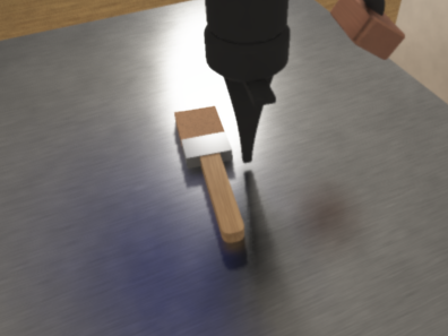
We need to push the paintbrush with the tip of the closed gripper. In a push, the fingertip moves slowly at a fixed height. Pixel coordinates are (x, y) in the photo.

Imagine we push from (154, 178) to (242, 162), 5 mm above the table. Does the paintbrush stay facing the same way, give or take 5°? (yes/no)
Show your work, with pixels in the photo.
In the photo, it goes mostly right.
The center of mass is at (209, 156).
The push's line passes below the center of mass.
Pushing right, below the center of mass, turns it counterclockwise.
Answer: no
